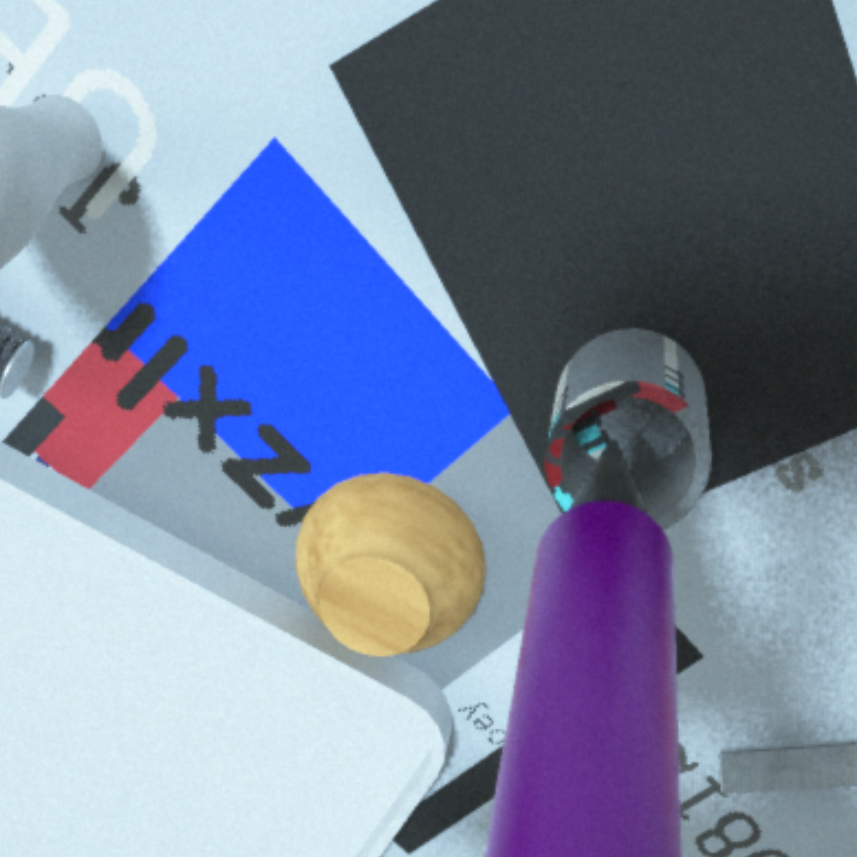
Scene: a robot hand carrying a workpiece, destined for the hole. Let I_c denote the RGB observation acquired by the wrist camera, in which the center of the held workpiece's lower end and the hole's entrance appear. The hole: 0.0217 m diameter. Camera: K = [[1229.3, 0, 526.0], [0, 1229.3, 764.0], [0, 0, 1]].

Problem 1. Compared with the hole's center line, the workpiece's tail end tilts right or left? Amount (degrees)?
0.0°

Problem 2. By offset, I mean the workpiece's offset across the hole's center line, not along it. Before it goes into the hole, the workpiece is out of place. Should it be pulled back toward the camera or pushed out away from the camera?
Pushed out
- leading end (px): (612, 445)
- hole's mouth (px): (627, 463)
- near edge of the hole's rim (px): (631, 397)
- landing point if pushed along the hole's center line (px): (613, 429)
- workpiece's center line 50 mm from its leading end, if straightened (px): (601, 602)
